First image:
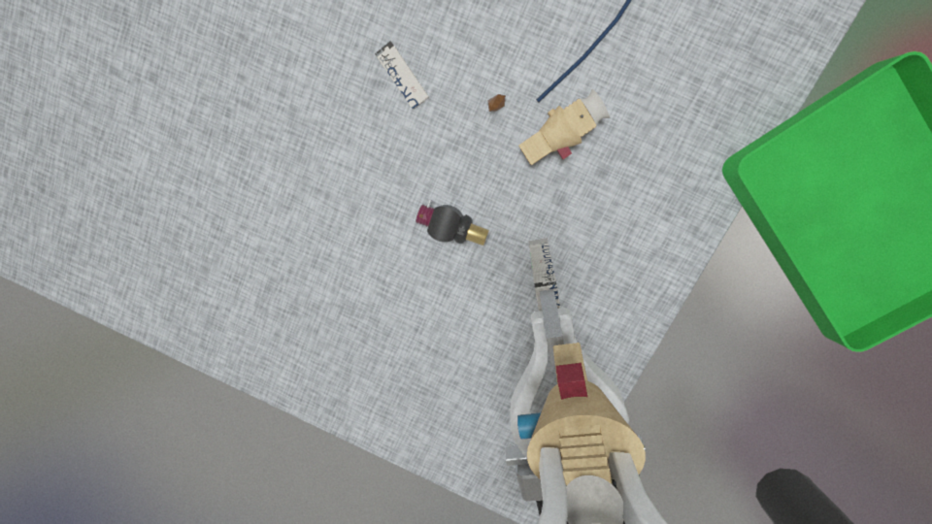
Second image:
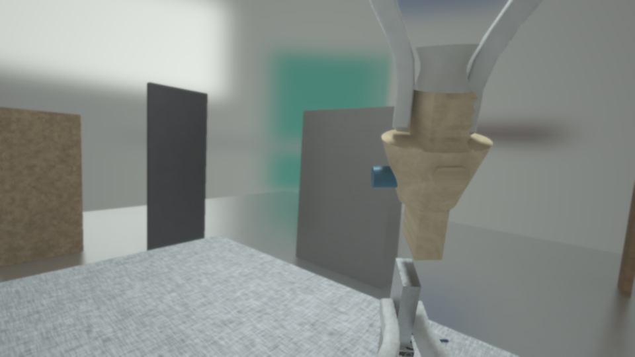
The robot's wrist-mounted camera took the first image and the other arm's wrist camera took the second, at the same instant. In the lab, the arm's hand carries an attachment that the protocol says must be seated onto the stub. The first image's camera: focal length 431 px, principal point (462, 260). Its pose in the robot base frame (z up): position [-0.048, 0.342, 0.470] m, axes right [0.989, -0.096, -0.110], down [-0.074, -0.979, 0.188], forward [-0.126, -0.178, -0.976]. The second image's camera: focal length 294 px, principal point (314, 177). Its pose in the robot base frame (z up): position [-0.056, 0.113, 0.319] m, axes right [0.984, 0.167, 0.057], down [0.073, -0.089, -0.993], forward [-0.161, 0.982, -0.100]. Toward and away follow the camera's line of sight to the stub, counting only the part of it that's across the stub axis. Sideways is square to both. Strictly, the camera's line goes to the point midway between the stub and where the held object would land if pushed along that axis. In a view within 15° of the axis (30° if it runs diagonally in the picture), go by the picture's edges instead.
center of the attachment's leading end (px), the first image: (569, 363)
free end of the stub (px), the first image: (556, 351)
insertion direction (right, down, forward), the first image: [0.07, -0.51, 0.86]
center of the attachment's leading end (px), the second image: (420, 245)
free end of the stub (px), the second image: (407, 271)
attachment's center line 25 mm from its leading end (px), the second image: (426, 196)
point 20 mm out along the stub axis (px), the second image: (413, 237)
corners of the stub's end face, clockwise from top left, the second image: (395, 257), (411, 258), (421, 287), (403, 286)
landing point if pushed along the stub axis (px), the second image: (416, 266)
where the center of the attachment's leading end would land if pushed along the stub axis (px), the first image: (566, 344)
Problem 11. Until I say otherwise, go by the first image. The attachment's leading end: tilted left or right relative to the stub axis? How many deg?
2° right
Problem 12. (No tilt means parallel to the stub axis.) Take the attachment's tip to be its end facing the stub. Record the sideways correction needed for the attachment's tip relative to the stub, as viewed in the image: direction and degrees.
Left, 2°
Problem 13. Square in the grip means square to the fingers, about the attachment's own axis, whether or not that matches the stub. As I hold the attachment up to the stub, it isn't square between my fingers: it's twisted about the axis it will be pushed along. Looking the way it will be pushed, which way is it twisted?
Counterclockwise
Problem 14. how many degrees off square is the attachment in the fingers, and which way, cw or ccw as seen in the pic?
15° ccw
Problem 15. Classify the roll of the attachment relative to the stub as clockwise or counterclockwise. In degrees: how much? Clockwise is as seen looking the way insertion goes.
2° counterclockwise
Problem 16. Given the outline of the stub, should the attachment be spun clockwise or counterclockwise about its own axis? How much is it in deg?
2° clockwise
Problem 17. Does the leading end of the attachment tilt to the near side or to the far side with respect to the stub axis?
far side
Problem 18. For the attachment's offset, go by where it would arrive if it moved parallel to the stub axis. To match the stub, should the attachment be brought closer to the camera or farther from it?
Farther
